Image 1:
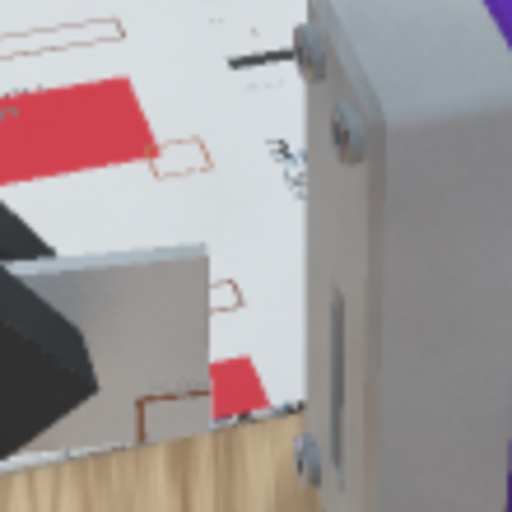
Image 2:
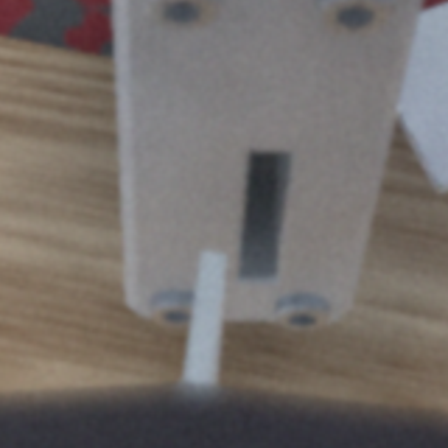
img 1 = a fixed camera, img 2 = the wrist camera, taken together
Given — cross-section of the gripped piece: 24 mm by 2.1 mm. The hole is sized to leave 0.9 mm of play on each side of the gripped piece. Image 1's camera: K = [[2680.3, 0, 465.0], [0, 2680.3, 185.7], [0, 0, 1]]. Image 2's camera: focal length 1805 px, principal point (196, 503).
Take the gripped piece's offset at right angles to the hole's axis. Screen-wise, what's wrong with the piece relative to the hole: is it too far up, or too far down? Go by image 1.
It's too far up on the screen.
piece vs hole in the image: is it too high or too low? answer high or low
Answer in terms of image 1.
high
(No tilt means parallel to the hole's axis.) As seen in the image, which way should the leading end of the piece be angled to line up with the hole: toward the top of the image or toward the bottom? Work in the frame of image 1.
top
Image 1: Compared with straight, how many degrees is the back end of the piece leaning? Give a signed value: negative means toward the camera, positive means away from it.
+4°
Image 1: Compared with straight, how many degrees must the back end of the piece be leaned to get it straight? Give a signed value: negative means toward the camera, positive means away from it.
-4°
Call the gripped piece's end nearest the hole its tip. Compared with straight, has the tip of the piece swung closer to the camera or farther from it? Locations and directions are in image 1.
closer
